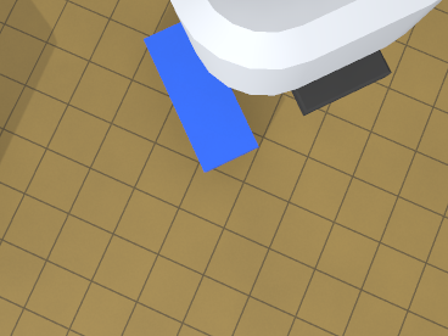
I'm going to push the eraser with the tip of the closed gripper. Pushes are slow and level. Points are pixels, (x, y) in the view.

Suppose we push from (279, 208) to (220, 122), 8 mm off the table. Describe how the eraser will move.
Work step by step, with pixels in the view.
In the view, it goes mostly up.
The center of mass is at (201, 94).
The push's line passes through the center of mass.
Pushing up, through the center of mass, slides it with almost no turn.
Answer: It slides along with almost no turn.
